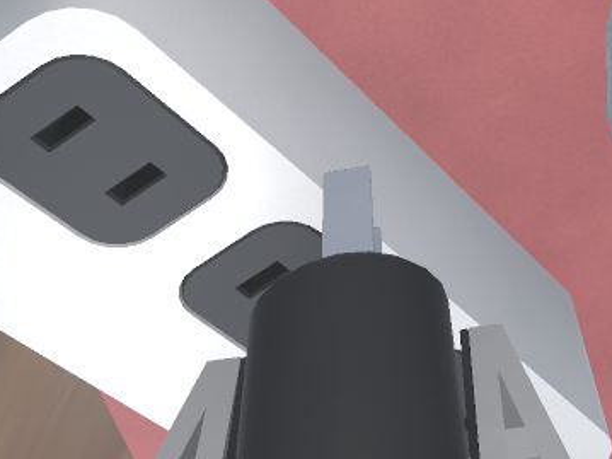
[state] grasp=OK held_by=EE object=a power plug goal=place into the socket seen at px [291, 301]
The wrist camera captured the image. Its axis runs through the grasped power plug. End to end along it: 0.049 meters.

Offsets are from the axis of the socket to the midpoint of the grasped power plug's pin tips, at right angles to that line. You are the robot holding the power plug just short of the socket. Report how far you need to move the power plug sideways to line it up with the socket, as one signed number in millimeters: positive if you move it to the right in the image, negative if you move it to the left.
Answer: -8.4 mm

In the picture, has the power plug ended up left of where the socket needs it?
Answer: No

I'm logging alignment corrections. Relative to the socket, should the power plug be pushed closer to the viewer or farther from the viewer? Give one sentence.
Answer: It should be pushed farther from the viewer.

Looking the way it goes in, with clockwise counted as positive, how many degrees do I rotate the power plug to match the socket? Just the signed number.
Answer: -30.7

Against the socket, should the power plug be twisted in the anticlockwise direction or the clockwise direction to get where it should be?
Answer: anticlockwise

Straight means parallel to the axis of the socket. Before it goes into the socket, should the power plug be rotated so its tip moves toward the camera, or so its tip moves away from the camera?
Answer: It should be rotated so its tip moves away from the camera.

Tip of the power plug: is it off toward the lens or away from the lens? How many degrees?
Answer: Toward the lens, 3.8°
